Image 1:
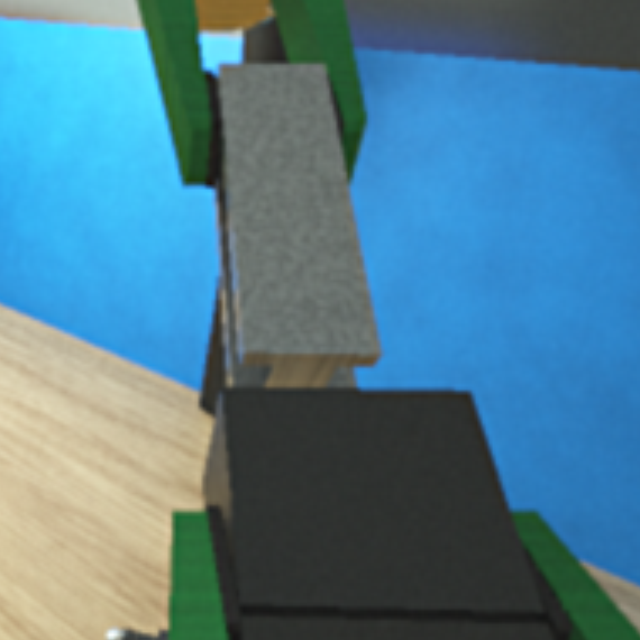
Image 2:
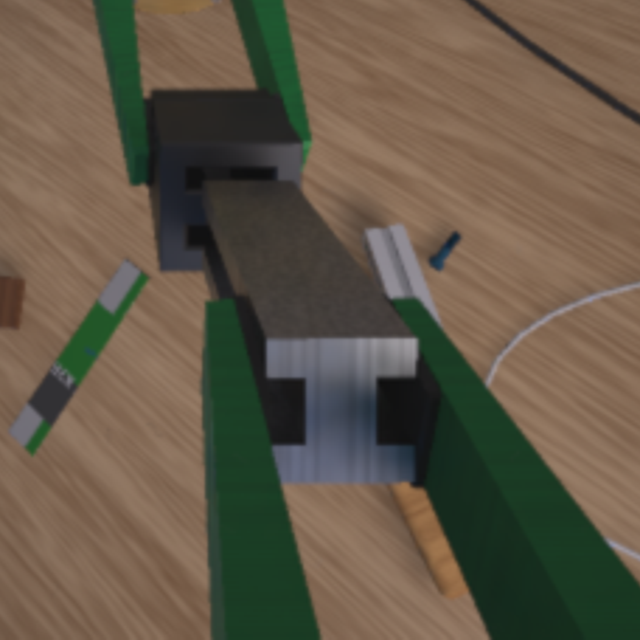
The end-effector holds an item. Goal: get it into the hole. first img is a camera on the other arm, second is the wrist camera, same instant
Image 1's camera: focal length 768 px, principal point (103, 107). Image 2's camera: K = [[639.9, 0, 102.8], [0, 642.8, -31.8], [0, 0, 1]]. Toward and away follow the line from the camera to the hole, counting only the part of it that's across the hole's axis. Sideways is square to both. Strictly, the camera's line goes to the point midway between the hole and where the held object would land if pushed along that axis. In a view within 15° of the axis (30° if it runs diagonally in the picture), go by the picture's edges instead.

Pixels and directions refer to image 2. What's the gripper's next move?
Swing the item's rear end 3° left and 7° away from the camera, pivoting on its tip. Move the item 2 mm left and 1 mm away from the camera. Then push it straight in.
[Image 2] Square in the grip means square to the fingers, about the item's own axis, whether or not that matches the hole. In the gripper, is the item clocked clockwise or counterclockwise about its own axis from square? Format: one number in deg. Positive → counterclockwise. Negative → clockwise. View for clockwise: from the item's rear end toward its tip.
0
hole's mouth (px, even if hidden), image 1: (322, 437)
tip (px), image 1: (300, 376)
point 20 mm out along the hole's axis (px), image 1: (301, 319)
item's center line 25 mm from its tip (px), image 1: (281, 236)
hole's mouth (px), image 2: (230, 209)
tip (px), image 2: (247, 225)
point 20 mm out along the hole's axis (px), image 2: (249, 261)
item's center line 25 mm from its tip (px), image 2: (277, 285)
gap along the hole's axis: 9 mm
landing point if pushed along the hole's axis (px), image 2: (239, 203)
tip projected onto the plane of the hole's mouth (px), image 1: (309, 433)
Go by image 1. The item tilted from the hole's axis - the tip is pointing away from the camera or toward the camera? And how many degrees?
away, 8°
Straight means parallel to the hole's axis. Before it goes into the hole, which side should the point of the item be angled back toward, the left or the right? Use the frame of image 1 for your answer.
It should be angled back toward the right.
